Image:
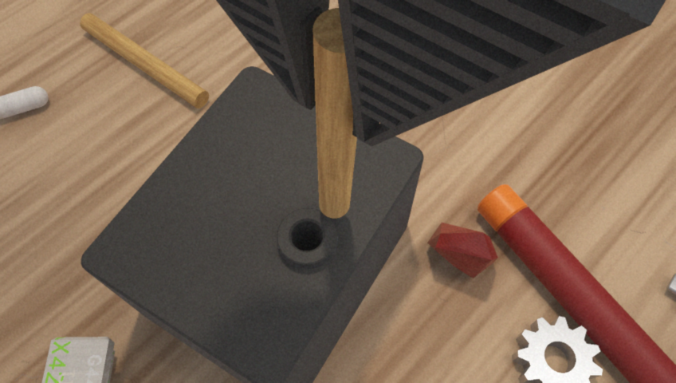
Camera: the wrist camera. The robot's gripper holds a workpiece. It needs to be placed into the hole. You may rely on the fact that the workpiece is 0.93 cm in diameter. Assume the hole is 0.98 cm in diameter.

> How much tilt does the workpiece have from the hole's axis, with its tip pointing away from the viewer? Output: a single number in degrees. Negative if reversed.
5
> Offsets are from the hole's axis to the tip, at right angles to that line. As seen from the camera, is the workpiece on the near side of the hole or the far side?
far
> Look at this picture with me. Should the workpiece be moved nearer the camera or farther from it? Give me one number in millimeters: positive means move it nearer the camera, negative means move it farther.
+7 mm
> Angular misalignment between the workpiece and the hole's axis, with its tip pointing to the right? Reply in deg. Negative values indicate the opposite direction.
-1
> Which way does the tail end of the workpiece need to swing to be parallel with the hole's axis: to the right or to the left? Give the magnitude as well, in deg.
1 degree left
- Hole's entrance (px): (306, 235)
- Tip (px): (334, 203)
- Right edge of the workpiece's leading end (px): (349, 202)
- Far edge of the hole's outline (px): (305, 220)
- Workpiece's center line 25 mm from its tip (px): (335, 169)
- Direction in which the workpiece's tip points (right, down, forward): [-0.02, 0.37, 0.93]
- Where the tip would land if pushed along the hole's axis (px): (334, 209)
